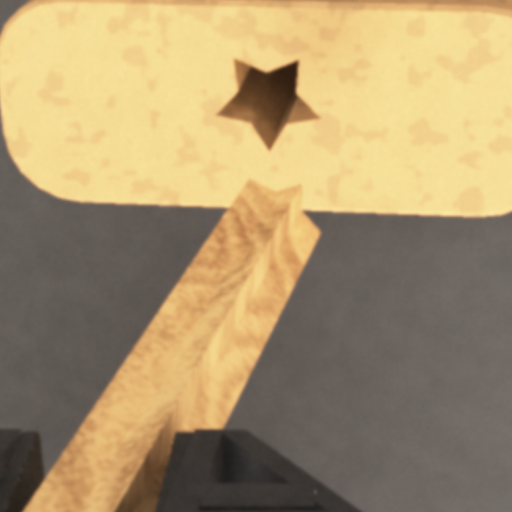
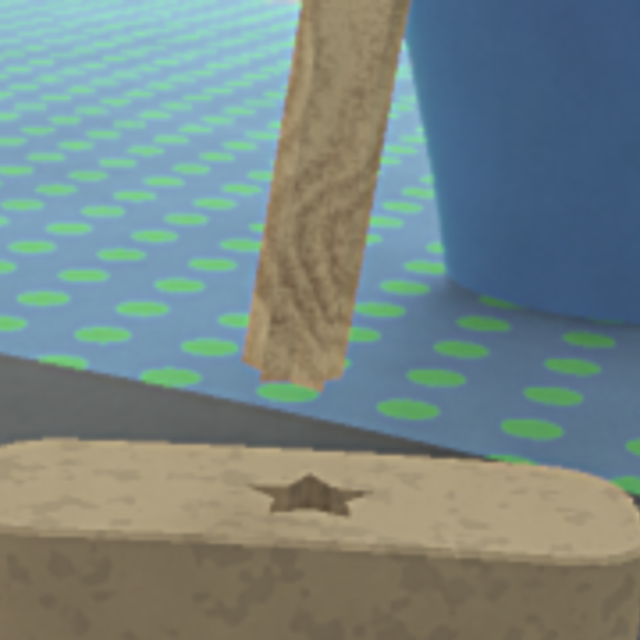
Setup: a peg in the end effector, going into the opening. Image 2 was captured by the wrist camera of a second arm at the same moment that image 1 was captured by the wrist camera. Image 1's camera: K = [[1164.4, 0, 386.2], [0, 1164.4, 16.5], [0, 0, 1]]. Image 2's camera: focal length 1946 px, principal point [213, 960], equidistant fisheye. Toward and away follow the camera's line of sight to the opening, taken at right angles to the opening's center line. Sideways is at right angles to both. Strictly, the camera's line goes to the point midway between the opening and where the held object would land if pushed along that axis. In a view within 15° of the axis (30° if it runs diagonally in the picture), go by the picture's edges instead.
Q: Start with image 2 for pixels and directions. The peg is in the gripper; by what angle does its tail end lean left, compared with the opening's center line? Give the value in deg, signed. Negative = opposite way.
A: -6
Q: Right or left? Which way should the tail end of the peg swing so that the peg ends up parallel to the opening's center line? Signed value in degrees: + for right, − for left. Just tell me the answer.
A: -6
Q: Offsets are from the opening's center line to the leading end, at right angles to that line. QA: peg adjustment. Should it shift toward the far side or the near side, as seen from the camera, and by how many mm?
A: Near side, 9 mm
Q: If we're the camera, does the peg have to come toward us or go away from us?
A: toward us
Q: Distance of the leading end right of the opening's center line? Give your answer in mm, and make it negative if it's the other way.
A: -2
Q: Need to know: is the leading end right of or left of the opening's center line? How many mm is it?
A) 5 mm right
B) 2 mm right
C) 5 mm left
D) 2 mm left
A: D
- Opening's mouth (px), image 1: [267, 100]
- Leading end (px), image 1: [277, 215]
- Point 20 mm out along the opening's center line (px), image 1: [229, 187]
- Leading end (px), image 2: [291, 374]
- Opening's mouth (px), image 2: [310, 496]
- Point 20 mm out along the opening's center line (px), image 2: [322, 275]
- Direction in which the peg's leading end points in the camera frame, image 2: [-0.15, 0.82, 0.56]
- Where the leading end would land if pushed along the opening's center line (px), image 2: [287, 461]
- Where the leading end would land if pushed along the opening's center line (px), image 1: [289, 177]
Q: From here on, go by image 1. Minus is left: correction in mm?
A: -5 mm
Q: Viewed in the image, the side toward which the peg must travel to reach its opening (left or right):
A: Left
